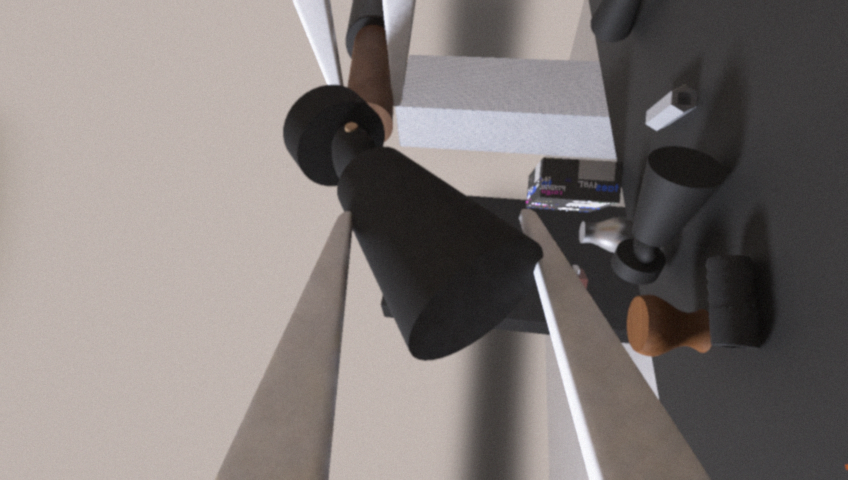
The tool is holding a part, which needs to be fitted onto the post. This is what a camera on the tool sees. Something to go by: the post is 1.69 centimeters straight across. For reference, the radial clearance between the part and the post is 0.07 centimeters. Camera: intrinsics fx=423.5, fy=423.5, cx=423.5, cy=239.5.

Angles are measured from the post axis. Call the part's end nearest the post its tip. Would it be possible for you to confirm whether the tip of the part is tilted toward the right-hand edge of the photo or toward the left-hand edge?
It is tilted toward the left-hand edge.
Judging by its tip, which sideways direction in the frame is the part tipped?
Left
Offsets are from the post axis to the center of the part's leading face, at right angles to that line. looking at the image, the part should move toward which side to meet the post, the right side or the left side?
the right side
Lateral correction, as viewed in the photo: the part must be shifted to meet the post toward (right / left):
Right
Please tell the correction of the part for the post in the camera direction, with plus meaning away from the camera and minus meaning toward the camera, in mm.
+6 mm
